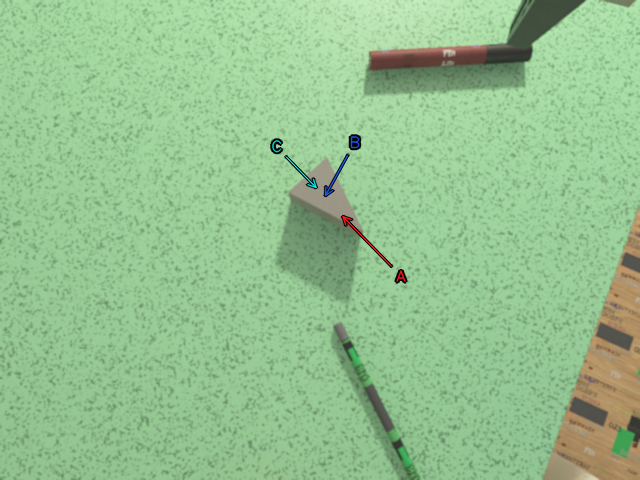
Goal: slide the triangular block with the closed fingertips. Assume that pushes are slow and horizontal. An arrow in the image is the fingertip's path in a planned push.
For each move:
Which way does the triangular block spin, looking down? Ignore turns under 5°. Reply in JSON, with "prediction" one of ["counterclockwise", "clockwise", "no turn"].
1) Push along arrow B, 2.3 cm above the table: {"prediction": "counterclockwise"}
